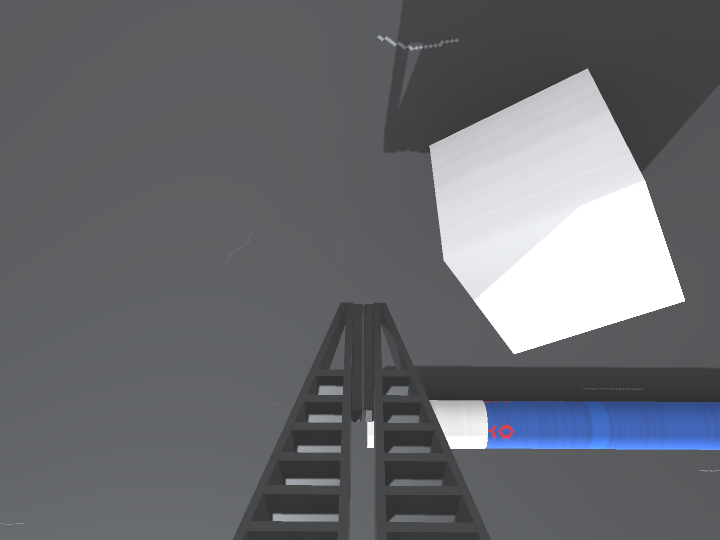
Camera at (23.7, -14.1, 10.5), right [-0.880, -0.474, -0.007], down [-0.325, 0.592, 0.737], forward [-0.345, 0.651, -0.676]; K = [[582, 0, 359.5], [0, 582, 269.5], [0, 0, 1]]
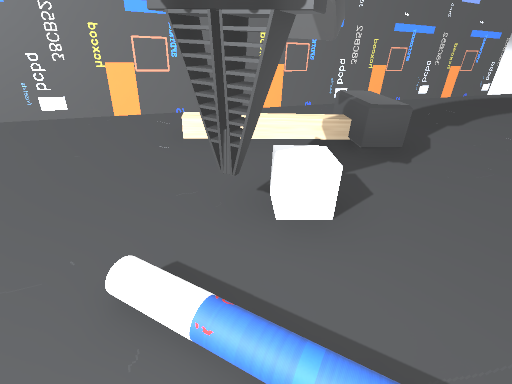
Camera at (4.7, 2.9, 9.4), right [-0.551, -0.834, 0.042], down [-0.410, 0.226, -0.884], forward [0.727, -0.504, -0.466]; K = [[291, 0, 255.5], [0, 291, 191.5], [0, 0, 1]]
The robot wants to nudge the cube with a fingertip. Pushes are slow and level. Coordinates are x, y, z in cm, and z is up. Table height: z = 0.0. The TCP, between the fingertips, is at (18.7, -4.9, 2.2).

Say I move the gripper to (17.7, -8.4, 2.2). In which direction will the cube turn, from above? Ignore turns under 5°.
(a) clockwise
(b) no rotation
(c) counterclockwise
a

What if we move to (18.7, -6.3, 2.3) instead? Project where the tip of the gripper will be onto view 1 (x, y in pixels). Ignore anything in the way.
(395, 276)

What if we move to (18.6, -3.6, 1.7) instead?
(344, 322)

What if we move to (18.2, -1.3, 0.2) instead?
(322, 328)

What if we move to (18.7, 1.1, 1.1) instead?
(271, 387)

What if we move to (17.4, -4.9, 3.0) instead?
(412, 354)
